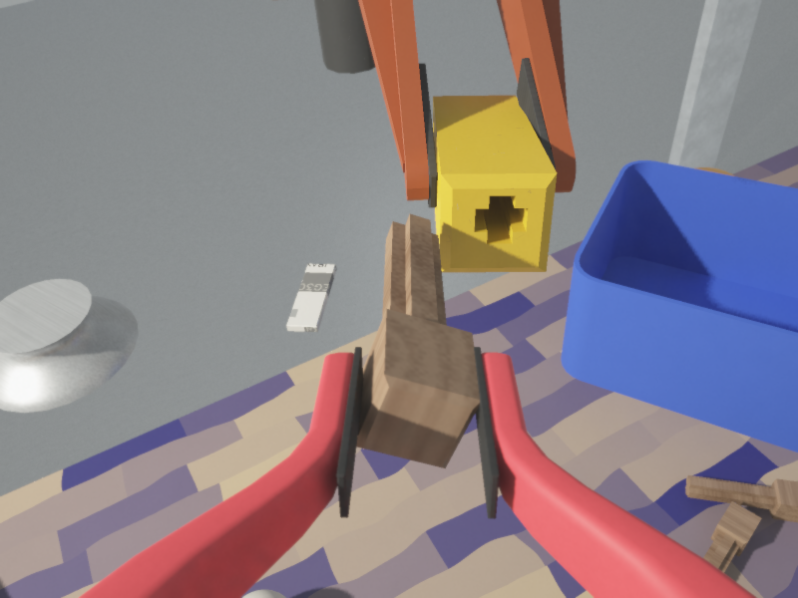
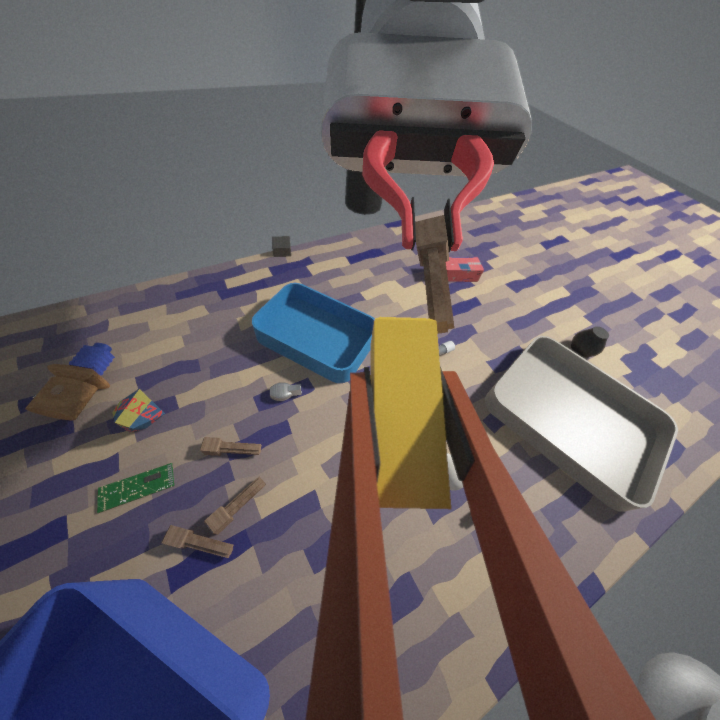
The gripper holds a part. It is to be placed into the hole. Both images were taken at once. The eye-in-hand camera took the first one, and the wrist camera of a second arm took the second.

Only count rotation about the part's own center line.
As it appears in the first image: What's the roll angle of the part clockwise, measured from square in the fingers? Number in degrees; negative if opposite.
20
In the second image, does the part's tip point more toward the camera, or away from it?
toward
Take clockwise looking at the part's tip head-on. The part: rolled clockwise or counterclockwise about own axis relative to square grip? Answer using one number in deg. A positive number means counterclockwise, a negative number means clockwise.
20
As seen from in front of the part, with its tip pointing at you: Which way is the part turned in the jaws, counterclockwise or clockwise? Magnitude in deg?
20° counterclockwise
